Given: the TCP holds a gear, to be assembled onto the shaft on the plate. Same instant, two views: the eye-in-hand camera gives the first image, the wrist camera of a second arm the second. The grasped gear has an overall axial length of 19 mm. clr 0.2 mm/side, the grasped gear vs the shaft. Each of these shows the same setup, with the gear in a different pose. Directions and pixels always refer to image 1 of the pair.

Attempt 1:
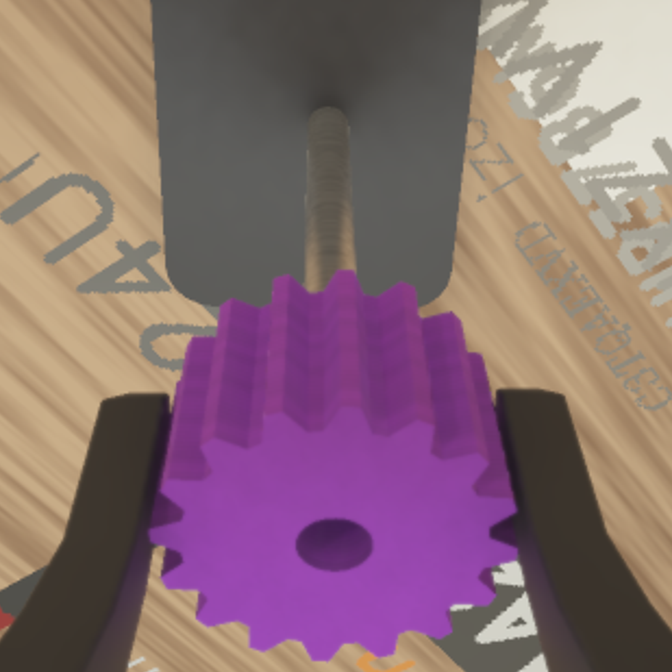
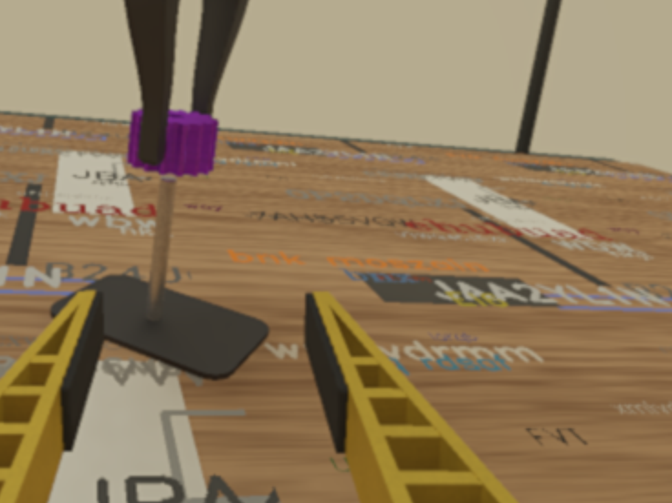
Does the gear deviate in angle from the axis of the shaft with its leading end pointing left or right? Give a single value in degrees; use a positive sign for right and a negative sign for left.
0
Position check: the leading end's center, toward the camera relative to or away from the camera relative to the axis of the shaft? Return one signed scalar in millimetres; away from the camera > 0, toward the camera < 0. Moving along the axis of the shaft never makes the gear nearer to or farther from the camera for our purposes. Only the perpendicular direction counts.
0.0
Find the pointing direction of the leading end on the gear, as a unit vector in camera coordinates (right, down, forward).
[0.00, -0.47, 0.88]

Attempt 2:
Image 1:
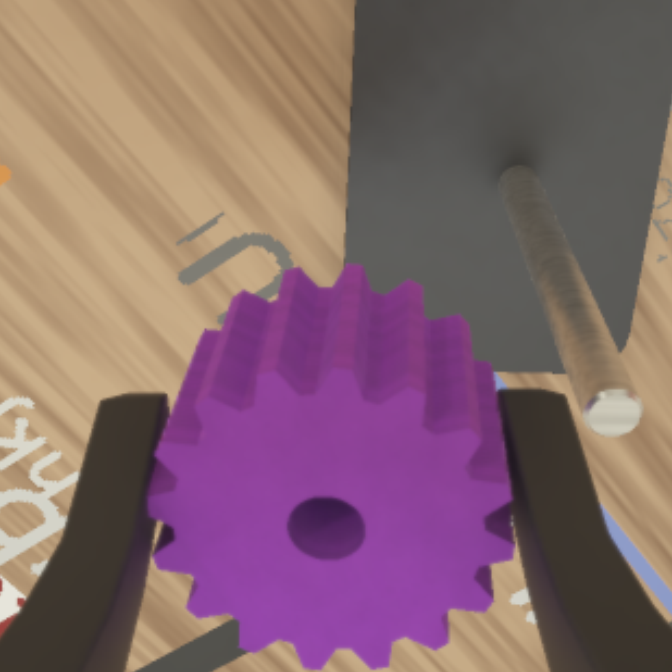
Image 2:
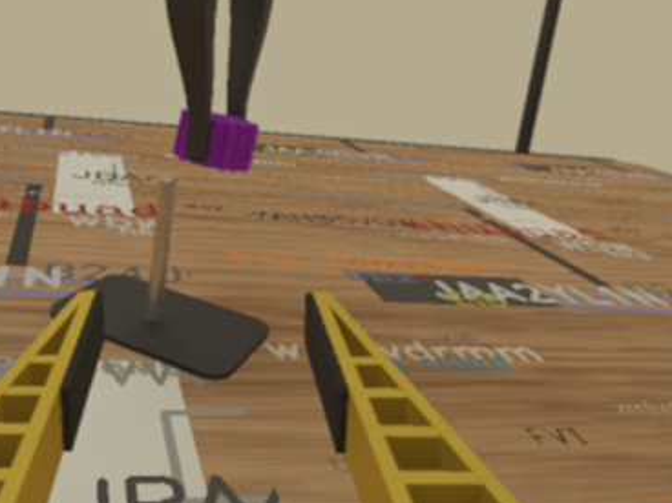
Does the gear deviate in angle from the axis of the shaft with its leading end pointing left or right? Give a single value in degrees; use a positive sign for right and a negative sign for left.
4
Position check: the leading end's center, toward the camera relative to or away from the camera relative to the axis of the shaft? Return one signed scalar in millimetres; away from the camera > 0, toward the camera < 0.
-10.5
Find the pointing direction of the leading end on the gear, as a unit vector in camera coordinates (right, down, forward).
[0.09, -0.33, 0.94]

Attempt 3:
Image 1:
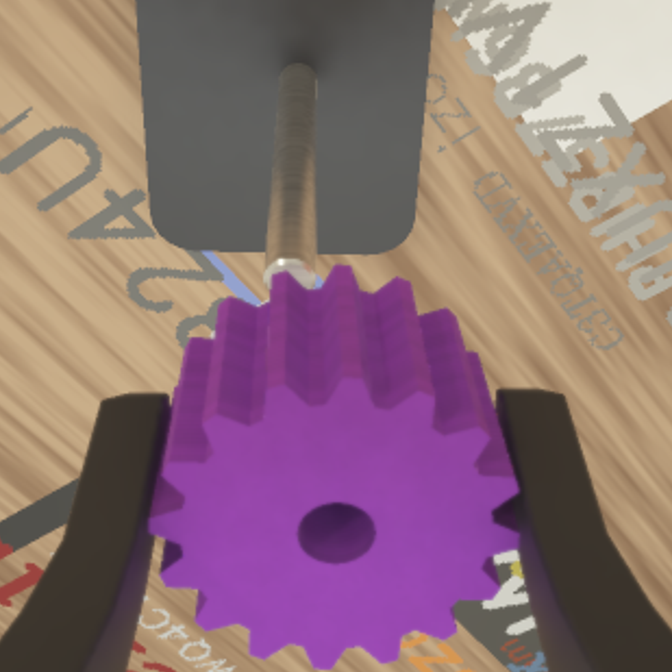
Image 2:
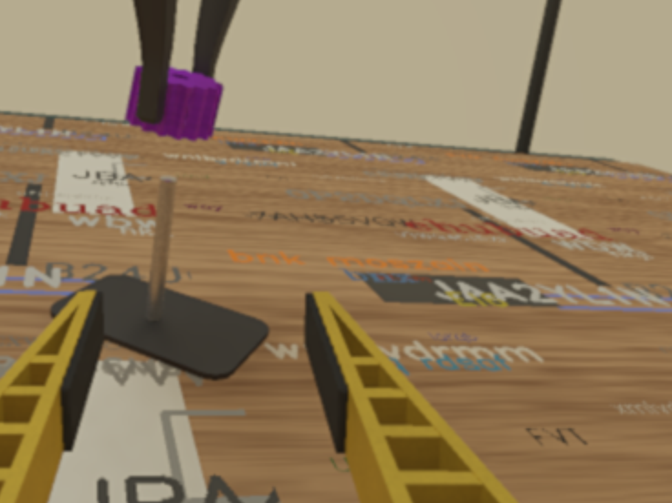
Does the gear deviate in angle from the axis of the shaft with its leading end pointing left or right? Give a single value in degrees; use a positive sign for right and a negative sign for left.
-1
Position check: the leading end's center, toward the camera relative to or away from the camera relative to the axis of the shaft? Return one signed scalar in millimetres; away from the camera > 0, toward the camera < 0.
-0.3
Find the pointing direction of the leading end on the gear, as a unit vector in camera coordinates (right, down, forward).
[-0.02, -0.37, 0.93]

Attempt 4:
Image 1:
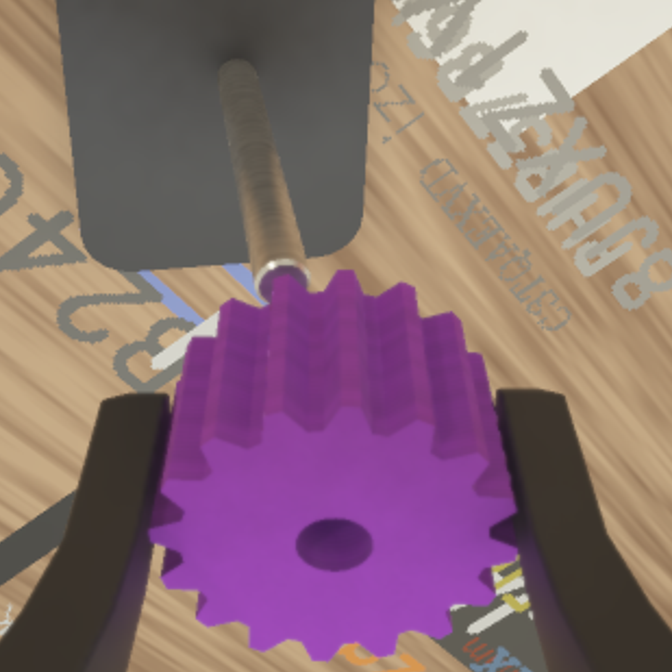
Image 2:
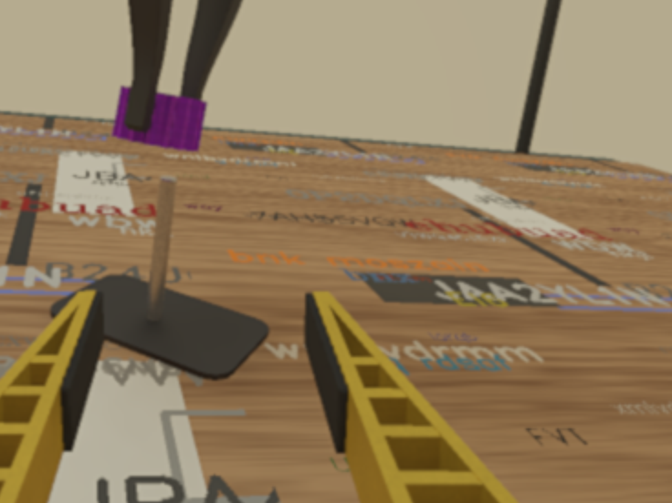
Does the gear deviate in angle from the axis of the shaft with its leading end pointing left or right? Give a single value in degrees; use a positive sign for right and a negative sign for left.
9
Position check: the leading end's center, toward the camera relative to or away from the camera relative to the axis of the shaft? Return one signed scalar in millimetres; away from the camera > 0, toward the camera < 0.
5.9
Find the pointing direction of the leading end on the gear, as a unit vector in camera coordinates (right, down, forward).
[0.00, -0.47, 0.88]

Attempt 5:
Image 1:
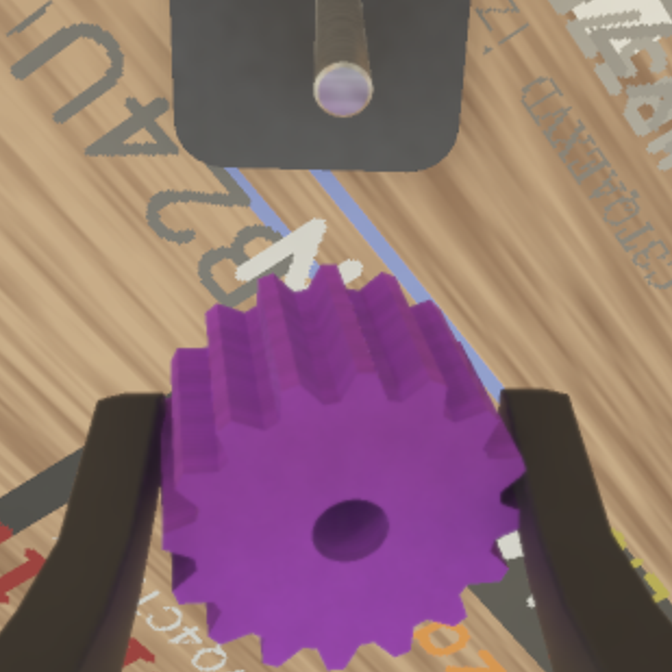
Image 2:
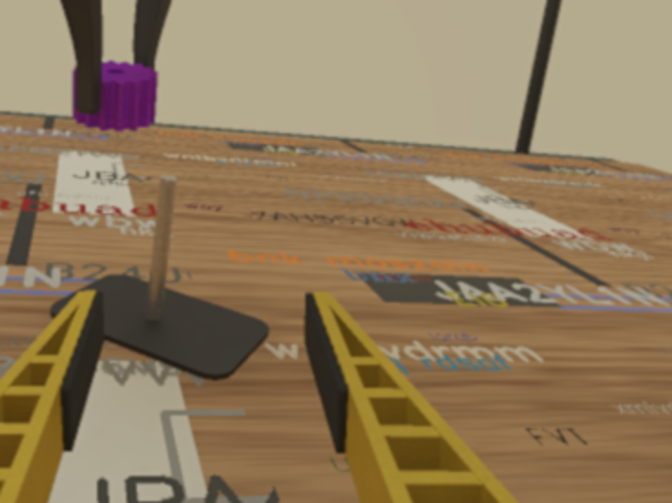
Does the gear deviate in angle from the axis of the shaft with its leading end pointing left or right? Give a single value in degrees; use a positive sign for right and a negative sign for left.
-9
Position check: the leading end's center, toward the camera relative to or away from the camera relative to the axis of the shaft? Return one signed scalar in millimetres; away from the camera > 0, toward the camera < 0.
27.9
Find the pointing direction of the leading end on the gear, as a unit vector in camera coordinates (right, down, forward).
[-0.16, -0.35, 0.92]
